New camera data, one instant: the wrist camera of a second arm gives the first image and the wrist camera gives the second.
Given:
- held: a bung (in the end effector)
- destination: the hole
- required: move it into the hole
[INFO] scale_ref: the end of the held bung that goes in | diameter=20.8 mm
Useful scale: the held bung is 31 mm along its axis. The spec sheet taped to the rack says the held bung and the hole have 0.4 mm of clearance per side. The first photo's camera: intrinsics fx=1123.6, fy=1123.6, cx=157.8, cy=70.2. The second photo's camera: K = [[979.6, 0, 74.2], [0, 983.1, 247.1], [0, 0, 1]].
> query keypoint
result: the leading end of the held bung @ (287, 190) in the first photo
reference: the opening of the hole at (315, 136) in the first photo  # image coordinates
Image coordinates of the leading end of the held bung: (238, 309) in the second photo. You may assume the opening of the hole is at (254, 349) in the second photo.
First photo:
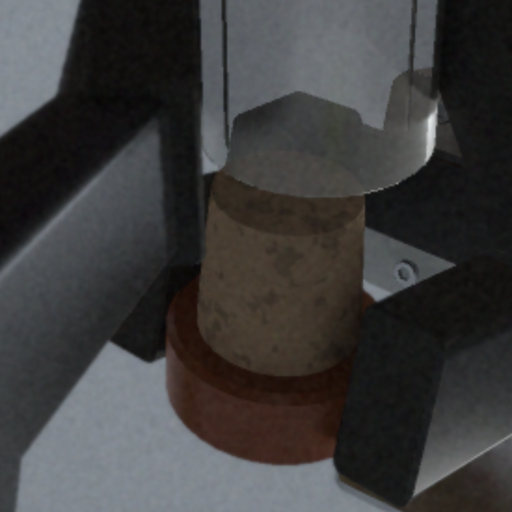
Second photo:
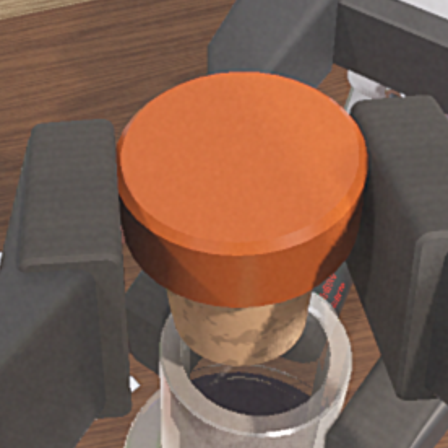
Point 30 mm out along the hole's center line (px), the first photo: (311, 336)
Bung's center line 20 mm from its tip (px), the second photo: (238, 215)
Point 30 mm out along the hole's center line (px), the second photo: (270, 216)
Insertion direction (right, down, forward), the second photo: [0.08, 0.61, 0.79]
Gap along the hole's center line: 7.5 mm
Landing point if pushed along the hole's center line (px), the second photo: (236, 338)
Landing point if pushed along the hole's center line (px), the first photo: (288, 137)
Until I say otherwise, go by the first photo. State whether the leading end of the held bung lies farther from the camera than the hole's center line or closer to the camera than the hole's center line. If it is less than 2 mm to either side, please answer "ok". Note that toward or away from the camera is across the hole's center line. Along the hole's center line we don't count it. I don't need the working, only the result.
ok
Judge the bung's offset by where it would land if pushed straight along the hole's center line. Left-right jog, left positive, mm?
-3.2 mm
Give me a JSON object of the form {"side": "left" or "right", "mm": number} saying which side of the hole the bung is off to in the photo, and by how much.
{"side": "left", "mm": 3.2}
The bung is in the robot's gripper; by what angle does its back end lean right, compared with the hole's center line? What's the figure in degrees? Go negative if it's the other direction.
-3
